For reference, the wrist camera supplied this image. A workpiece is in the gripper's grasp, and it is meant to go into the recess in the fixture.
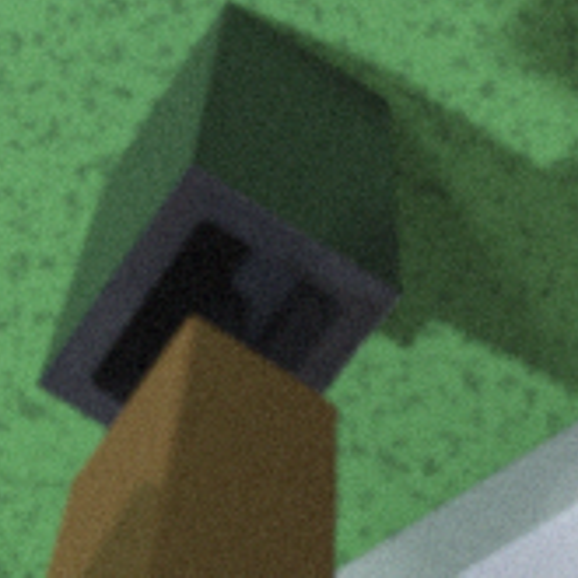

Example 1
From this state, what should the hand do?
It's lined up and straight, so push it straight in.
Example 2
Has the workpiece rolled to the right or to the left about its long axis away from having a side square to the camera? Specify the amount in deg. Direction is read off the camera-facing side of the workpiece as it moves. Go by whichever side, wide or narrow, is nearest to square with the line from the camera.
24.0° right
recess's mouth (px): [213, 344]
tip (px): [202, 448]
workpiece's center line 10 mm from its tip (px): [186, 548]
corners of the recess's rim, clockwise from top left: [202, 214], [347, 305], [223, 468], [84, 381]
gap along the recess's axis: 13 mm
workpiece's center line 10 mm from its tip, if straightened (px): [187, 549]
